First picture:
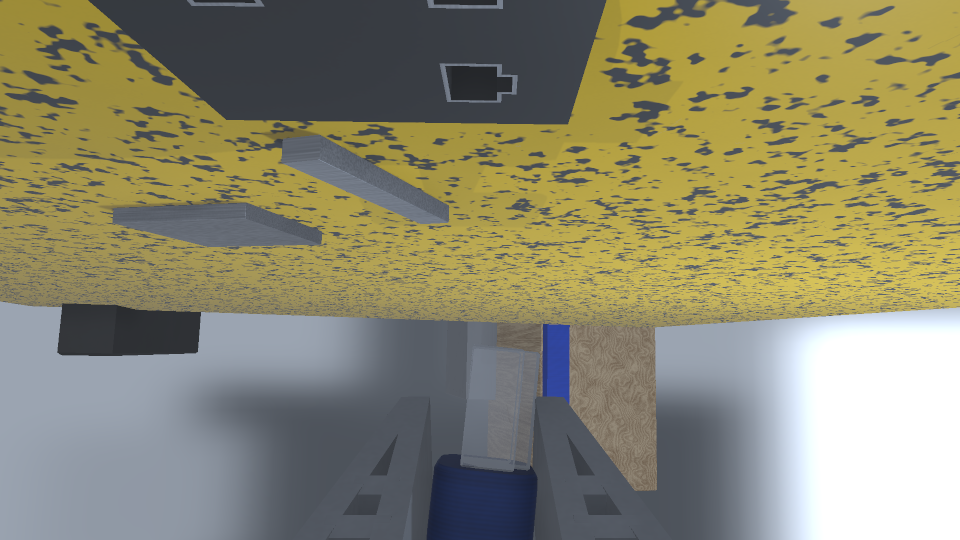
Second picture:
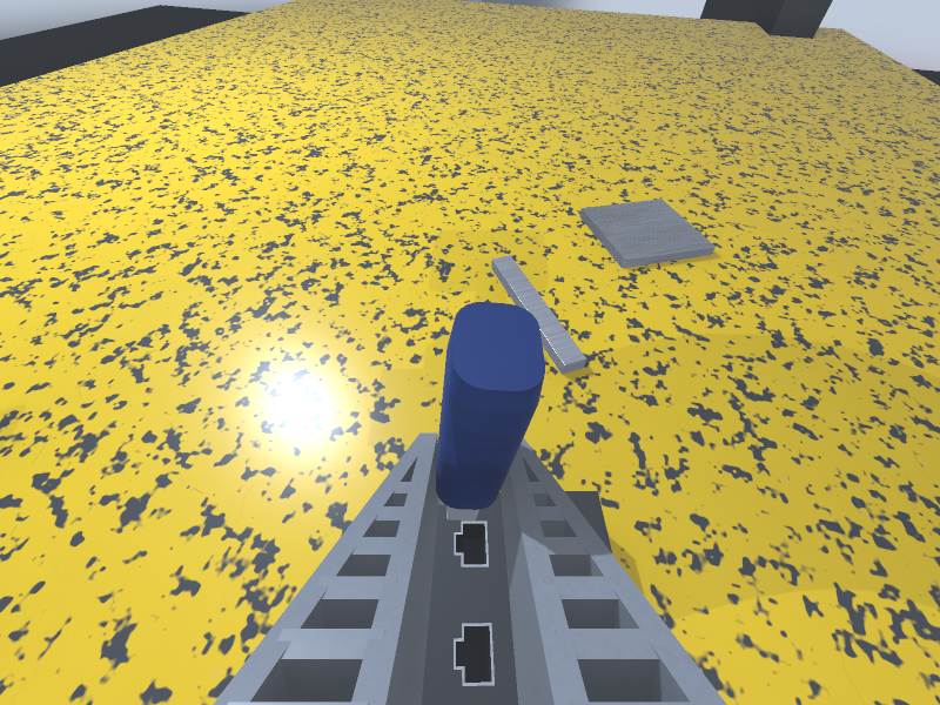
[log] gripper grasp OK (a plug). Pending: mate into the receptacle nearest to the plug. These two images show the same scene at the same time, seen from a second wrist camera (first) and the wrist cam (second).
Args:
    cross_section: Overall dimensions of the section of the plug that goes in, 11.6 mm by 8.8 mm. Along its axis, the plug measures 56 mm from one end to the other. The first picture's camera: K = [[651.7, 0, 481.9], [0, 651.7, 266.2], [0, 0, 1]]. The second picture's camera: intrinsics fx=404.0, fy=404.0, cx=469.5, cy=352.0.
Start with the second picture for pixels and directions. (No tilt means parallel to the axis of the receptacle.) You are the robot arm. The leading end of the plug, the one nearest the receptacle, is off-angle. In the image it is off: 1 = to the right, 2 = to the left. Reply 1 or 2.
2

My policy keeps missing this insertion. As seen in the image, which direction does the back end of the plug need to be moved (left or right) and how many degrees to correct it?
Left, 5 degrees

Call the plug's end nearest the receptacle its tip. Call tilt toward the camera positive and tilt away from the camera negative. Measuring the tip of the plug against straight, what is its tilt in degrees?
-2°

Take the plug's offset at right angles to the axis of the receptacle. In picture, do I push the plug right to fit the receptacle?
Yes
